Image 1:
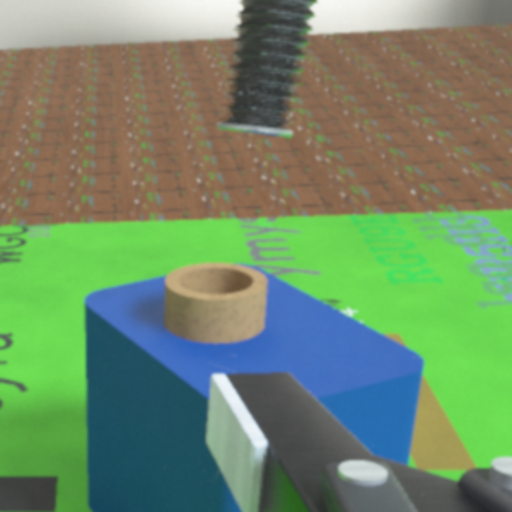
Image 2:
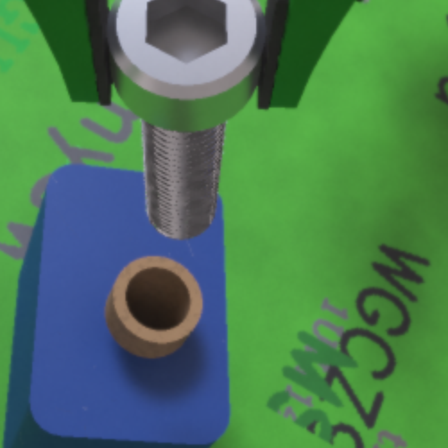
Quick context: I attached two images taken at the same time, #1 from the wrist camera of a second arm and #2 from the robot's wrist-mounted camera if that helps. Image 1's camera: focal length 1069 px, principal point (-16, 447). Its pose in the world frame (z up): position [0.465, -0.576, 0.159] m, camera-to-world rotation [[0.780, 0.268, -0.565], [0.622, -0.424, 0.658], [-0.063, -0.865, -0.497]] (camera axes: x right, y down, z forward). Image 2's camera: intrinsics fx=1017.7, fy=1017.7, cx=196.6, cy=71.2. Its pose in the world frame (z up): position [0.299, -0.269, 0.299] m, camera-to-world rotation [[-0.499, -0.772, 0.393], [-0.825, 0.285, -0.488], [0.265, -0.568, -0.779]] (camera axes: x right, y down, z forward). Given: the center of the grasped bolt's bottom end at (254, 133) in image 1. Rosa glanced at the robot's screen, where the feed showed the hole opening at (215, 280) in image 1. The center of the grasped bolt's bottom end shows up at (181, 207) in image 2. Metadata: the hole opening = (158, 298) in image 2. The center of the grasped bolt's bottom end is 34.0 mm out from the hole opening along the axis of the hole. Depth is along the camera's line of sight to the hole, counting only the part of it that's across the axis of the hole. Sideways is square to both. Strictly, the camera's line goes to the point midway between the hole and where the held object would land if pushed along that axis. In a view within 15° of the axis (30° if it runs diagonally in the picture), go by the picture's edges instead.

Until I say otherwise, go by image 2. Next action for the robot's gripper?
Tilt the grasped bolt's tail end 9° right and 14° away from the camera, pivoting on its leading end. Shift the grasped bolt 5.8 mm right and 5.1 mm towards the camera. Then slide it straight in.
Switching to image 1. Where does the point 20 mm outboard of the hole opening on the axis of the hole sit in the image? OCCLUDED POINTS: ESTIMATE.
(219, 193)
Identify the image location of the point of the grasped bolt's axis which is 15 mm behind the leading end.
(268, 56)
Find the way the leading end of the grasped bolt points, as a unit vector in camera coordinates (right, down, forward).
[-0.11, 0.95, 0.30]
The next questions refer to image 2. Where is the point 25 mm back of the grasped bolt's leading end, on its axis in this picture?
(182, 164)
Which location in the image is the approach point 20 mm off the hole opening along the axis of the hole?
(178, 264)
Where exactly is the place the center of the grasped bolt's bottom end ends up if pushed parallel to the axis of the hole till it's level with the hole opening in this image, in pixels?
(147, 270)
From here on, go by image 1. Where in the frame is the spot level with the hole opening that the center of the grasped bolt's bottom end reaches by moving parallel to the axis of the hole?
(244, 288)
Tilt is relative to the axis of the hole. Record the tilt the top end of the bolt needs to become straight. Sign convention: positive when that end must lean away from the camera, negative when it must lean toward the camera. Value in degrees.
-15°
